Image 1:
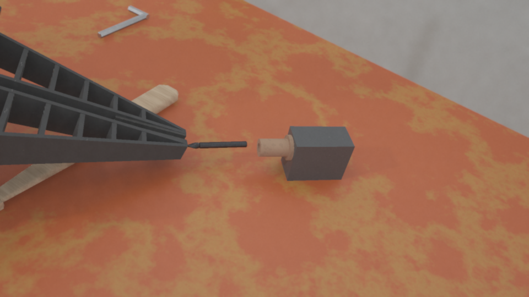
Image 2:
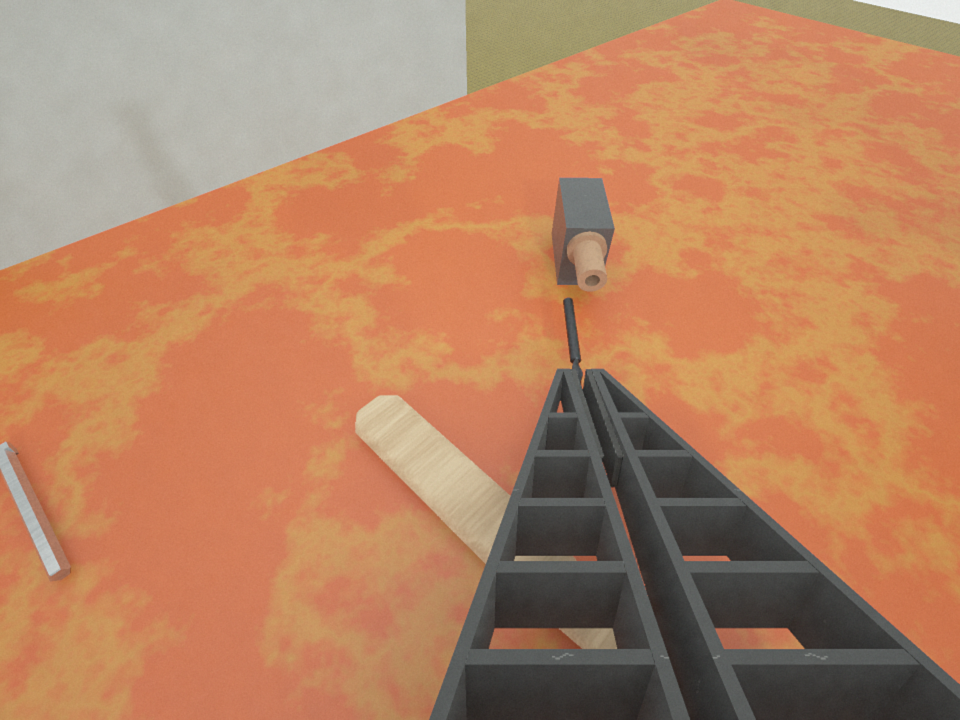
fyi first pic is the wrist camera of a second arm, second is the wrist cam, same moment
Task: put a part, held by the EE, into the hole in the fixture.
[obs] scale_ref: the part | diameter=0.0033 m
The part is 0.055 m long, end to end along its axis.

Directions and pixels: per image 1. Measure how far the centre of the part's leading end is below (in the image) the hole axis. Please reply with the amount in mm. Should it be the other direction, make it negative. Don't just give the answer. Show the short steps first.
Leading end at (246, 144), hole at (258, 147)
Gap along the axis ≈ 4.5 mm
Pushed straight in, it lands at (255, 144)
Its miss has a component of 3.5 px toward the top of the picture
Scale that way ≈ 1.92 px/mm
Offset = 3.5 / 1.92 = 1.8 mm
So: -1.8
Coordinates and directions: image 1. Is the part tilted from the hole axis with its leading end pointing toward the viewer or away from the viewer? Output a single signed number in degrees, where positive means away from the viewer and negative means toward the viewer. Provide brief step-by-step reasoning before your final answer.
If it were straight, the part would be seen about 78° from end-on
It's seen about 79° from end-on
Its back end leans 79 - 78 = 1° away from the viewer, so its leading end points toward the viewer
So: -1
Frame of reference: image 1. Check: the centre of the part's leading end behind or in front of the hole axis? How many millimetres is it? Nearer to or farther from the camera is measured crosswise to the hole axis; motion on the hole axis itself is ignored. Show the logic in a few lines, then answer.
Image 1: leading end at (246, 144), hole at (258, 147)
Image 2: leading end at (567, 300), hole at (592, 280)
Let g be the gap along the axis, d the offset away from image 1's camera, and s the offset downward in image 1
s ≈ -1.8 mm
In image 1 it looks 6.4 mm out along the axis: 0.97 g + 0.23 d = 6.4
In image 2 it looks -8.6 mm across the axis (right is positive): -0.9 d + 0.43 s = -8.6
Solving: g = 4.5 mm, d = 8.7 mm
So: behind, 8.7 mm
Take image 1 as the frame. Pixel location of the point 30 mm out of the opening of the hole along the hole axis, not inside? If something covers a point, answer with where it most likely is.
(199, 147)
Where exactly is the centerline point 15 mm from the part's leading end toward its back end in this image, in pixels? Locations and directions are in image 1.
(218, 144)
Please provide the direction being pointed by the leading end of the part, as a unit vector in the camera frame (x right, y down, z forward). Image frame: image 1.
[0.97, -0.03, 0.23]
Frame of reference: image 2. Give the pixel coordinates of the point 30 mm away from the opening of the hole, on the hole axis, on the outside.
(605, 352)
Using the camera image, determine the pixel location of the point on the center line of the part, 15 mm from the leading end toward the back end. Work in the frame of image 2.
(572, 335)
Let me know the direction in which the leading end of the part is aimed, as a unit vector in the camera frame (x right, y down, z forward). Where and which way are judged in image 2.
[0.02, -0.79, 0.61]
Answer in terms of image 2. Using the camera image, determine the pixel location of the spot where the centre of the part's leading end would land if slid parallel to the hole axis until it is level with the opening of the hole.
(566, 290)
